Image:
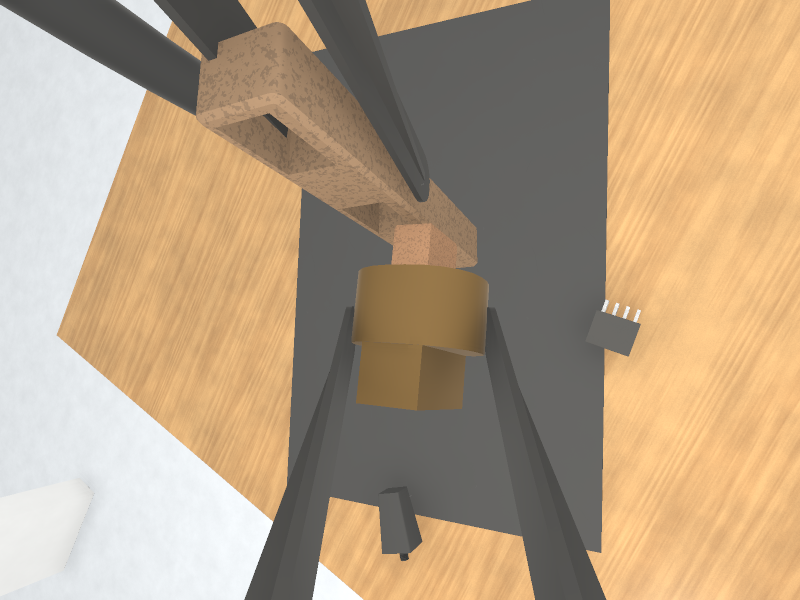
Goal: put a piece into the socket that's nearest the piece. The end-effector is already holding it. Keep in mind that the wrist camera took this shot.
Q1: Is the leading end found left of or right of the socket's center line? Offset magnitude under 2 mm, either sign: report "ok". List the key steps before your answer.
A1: Leading end at (427, 234), socket at (380, 219)
Gap along the axis ≈ 6.0 mm
Pushed straight in, it lands at (427, 219)
Its miss has a component of 46.8 px right
Scale that way ≈ 2.66 px/mm
Offset = 46.8 / 2.66 = 17.6 mm
Final answer: Right
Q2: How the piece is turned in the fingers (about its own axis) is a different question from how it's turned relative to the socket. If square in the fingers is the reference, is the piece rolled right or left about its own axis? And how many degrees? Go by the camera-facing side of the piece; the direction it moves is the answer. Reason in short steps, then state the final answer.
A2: Across its leading end, its midline runs from (411, 235) to (444, 234)
Square in the fingers, that would run from (410, 233) to (445, 236)
So it's rolled about 24° left
Final answer: 24° left
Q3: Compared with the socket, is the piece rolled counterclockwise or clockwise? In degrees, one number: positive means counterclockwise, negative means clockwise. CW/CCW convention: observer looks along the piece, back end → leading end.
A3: 1
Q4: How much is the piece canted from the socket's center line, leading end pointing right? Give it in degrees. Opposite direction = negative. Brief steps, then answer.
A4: Leading end at (427, 234)
50 mm back along its center line: (416, 369)
If it were straight, that would be at (427, 370)
The difference has a component of 11.3 px left
At about 2.81 px/mm, that's 11.3 / 2.81 = 4.0 mm
Its back end leans asin(4.0 / 50) = 5° that way, so its leading end points right
Final answer: 5
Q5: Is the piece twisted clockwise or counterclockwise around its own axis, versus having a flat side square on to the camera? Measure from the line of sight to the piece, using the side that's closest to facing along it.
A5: Counterclockwise
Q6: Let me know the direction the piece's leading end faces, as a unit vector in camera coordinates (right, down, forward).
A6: [0.09, -0.98, 0.15]
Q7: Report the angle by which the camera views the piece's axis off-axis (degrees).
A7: 74
